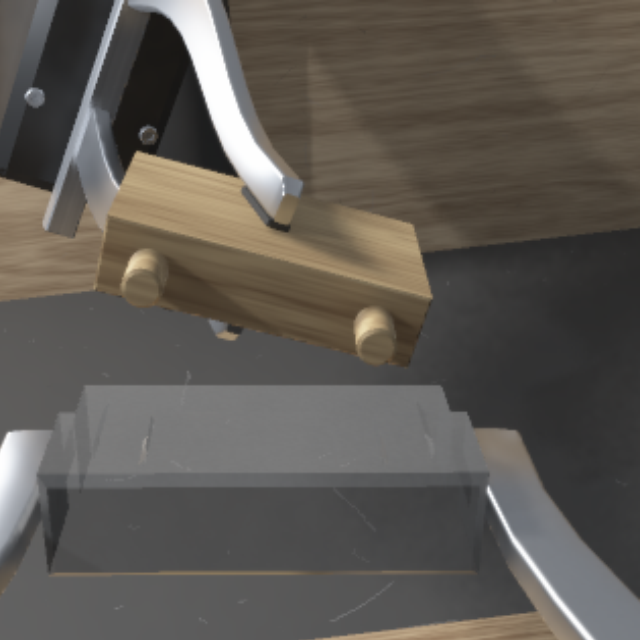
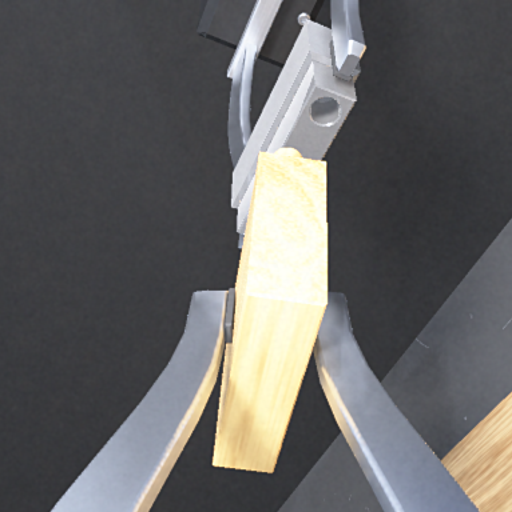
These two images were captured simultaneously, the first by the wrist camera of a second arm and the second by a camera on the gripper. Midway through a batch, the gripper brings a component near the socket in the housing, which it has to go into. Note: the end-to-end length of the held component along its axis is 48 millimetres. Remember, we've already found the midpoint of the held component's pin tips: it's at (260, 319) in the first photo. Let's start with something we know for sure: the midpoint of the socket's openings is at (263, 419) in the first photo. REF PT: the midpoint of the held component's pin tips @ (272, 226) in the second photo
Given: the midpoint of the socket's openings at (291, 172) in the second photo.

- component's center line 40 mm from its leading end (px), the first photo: (267, 234)
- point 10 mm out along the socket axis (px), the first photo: (263, 390)
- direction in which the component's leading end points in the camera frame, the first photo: [-0.02, 0.53, -0.85]
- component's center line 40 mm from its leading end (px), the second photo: (263, 362)
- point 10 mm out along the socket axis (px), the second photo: (293, 197)
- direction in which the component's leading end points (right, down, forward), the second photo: [0.06, -0.74, 0.67]
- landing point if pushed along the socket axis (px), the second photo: (271, 164)
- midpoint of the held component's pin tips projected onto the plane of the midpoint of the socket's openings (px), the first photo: (260, 381)
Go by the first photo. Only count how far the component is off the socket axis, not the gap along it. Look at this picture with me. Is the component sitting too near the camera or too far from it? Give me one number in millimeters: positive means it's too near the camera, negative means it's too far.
+5.7 mm
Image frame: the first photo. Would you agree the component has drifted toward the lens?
Yes
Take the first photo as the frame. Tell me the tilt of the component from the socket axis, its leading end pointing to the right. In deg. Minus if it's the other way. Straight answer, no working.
-2
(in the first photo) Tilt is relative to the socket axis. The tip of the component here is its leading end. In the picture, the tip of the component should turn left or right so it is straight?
right
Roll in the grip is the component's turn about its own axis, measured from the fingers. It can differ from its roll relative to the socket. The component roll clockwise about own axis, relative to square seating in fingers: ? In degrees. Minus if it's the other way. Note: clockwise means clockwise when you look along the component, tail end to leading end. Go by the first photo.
9
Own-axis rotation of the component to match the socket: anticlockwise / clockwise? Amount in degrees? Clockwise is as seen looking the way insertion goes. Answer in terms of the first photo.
clockwise, 14°
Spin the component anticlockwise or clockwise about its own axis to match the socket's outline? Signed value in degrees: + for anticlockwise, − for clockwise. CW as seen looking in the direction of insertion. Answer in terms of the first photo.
-14
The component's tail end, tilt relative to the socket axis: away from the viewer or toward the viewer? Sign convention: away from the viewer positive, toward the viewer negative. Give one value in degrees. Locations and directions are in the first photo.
-3
